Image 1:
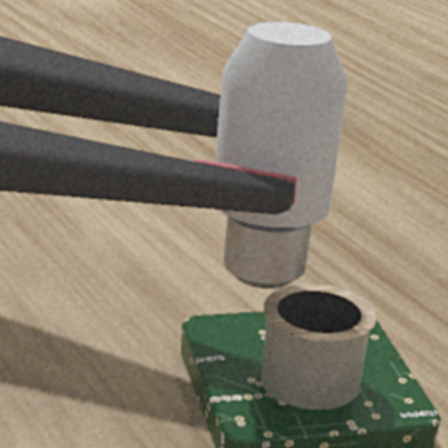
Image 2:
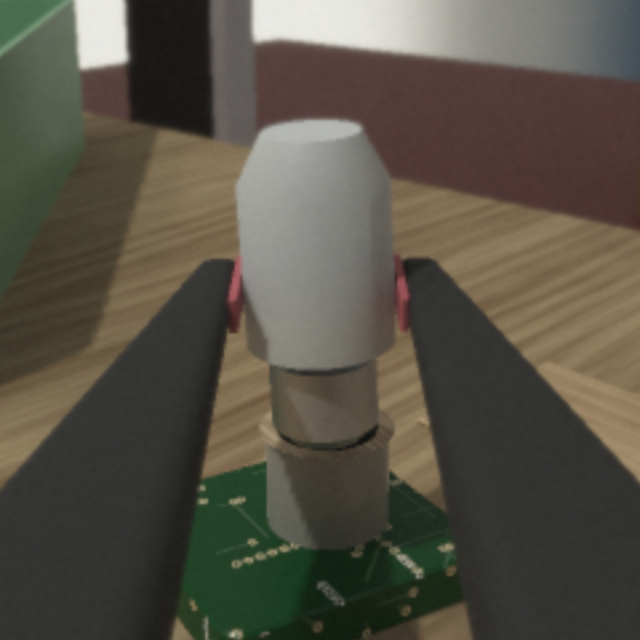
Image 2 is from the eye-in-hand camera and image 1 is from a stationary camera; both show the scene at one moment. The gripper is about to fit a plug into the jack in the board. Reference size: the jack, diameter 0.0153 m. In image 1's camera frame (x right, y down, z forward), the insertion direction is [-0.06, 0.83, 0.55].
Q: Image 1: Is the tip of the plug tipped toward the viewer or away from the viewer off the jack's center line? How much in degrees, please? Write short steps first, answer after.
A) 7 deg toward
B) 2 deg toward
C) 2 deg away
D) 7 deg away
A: Tip at (263, 275)
30 mm back along its center line: (281, 113)
If it were straight, that would be at (279, 115)
The difference has a component of 2.6 px away from the viewer
At about 2.15 px/mm, that's 2.6 / 2.15 = 1.2 mm
Its top leans asin(1.2 / 30) = 2° that way, so its tip points toward the viewer
Final answer: B

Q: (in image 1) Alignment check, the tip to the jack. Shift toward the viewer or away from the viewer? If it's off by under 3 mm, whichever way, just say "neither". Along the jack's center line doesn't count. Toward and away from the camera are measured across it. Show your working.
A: Image 1: tip at (263, 275), jack at (319, 311)
Image 2: tip at (326, 431), jack at (327, 427)
Let g be the gap along the axis, d the offset away from image 1's camera, and s the offset to the right in image 1
s ≈ -10.7 mm
In image 1 it looks 5.1 mm out along the axis: 0.87 g + 0.5 d + 0.02 s = 5.1
In image 2 it looks -0.1 mm across the axis (right is positive): -0.98 d - 0.19 s = -0.1
Solving: g = 4.9 mm, d = 2.2 mm
Final answer: neither

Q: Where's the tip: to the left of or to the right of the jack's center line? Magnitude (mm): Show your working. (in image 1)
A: Tip at (263, 275), jack at (319, 311)
Gap along the axis ≈ 4.8 mm
Pushed straight in, it lands at (260, 298)
Its miss has a component of 59.6 px to the left
Scale that way ≈ 5.55 px/mm
Offset = 59.6 / 5.55 = 10.7 mm
Final answer: Left, 10.7 mm

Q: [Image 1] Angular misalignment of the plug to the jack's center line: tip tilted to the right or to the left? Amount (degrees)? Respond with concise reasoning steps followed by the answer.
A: Tip at (263, 275)
30 mm back along its center line: (281, 113)
If it were straight, that would be at (279, 115)
The difference has a component of 1.6 px to the right
At about 6.06 px/mm, that's 1.6 / 6.06 = 0.3 mm
Its top leans asin(0.3 / 30) = 1° that way, so its tip points to the left
Final answer: Left, 1 deg
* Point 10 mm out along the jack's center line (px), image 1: (326, 261)
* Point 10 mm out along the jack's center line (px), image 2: (326, 365)
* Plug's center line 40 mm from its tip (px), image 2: (311, 153)
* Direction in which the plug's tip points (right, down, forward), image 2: [0.06, 0.96, 0.27]
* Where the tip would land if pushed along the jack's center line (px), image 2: (326, 462)
